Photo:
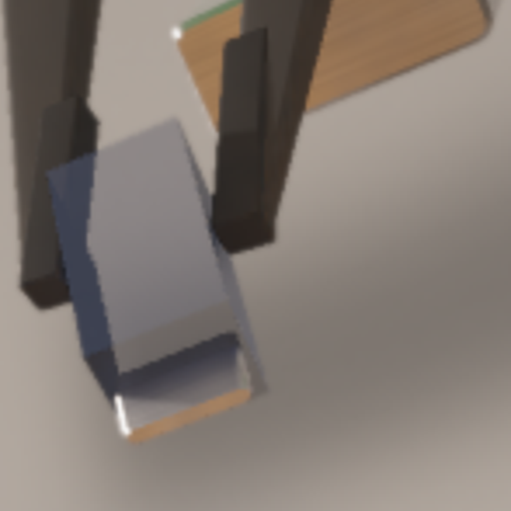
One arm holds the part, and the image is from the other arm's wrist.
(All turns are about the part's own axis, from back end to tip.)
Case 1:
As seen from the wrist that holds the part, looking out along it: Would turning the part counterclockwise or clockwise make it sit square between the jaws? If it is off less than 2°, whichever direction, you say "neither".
Clockwise
